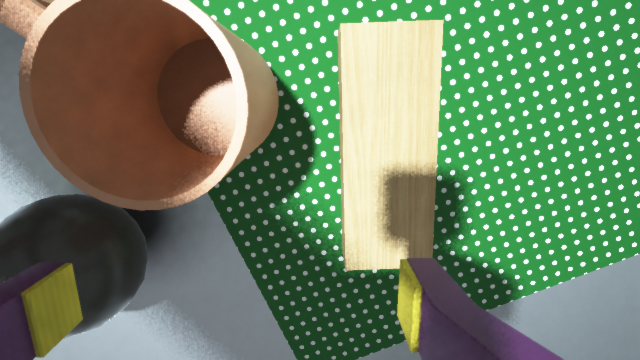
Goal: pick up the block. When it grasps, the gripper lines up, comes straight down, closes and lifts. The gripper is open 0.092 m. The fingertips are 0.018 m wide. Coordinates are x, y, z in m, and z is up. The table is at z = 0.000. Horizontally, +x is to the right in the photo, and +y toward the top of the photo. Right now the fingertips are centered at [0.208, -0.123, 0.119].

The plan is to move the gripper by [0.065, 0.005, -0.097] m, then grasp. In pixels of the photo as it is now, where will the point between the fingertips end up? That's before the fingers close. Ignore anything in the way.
[394, 186]

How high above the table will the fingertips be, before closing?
0.023 m

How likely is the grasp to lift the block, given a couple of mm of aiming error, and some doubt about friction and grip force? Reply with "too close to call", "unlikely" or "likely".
likely

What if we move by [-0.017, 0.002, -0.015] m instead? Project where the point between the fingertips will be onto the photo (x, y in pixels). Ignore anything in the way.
[196, 258]

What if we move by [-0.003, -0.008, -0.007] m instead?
[236, 300]

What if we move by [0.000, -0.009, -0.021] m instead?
[253, 279]

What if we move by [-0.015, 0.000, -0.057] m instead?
[233, 219]

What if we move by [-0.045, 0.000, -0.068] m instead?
[174, 212]

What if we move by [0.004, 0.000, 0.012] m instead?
[243, 314]

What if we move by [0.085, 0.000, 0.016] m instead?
[571, 321]
